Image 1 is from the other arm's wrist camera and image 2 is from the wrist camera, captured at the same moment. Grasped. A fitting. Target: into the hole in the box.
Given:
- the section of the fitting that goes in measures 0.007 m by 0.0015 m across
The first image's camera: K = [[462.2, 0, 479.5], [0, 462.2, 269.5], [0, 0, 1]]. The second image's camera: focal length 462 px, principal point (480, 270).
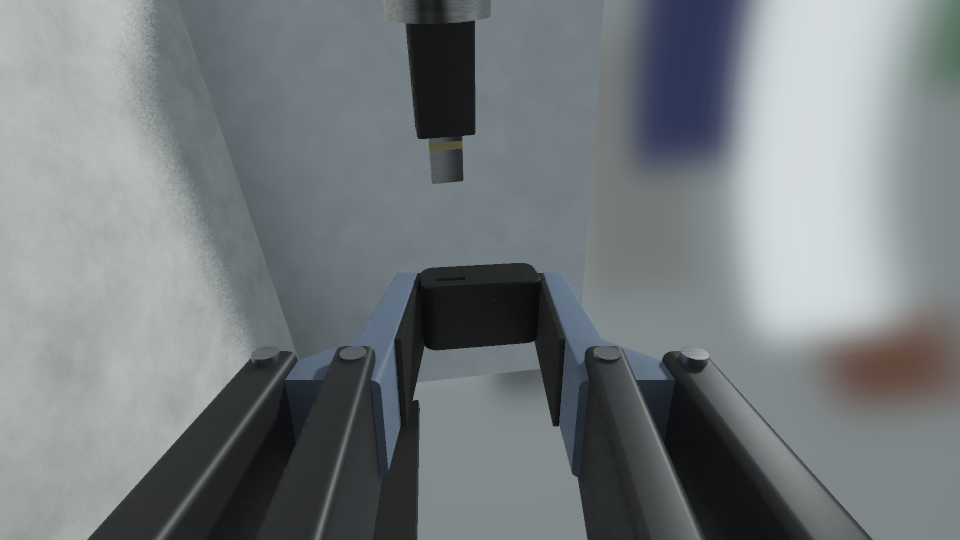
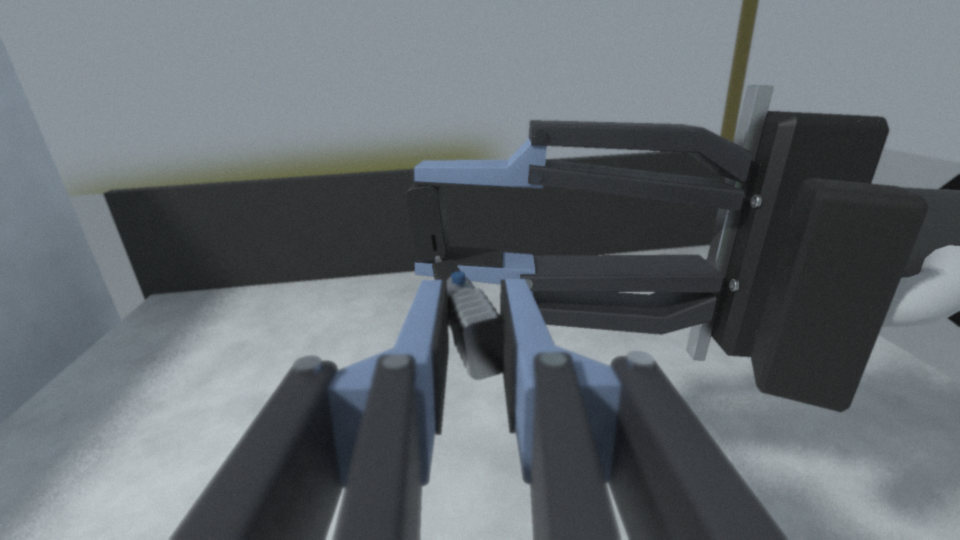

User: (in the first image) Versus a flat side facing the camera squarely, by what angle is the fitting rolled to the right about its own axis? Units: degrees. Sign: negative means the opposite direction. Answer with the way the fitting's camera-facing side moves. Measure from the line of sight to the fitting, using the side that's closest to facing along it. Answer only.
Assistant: +6
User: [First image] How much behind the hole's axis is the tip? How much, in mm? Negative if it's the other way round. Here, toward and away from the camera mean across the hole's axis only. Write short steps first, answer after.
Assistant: The first image: tip at (447, 181), hole at (450, 279)
The second image: tip at (438, 265), hole at (434, 243)
Let g be the gap along the axis, d the offset away from the first image's camera, and s the offset to the right in the first image
s ≈ -0.2 mm
In the first image it looks 21.6 mm out along the axis: 0.91 g + 0.41 d = 21.6
In the second image it looks 4.1 mm across the axis (right is positive): -0.92 d - 0.39 s = 4.1
Solving: g = 25.7 mm, d = -4.4 mm
Final answer: -4.4
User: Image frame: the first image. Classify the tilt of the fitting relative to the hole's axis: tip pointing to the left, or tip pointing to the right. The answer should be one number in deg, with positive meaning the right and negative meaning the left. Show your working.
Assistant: Tip at (447, 181)
30 mm back along its center line: (439, 31)
If it were straight, that would be at (444, 27)
The difference has a component of 4.3 px to the left
At about 5.38 px/mm, that's 4.3 / 5.38 = 0.8 mm
Its rear end leans asin(0.8 / 30) = 2° that way, so its tip points to the right
Final answer: +2
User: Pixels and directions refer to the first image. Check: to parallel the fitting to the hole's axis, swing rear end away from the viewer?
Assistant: Yes
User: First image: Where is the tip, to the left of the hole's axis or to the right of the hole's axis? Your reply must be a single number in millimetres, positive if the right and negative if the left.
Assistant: -0.2
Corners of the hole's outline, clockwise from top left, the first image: (436, 278), (464, 276), (465, 279), (436, 281)
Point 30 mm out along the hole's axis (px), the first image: (448, 157)
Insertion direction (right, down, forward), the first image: [-0.01, 0.92, 0.39]
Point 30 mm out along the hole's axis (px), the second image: (424, 268)
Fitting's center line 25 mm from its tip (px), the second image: (454, 293)
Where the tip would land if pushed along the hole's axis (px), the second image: (445, 243)
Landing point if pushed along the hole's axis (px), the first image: (449, 286)
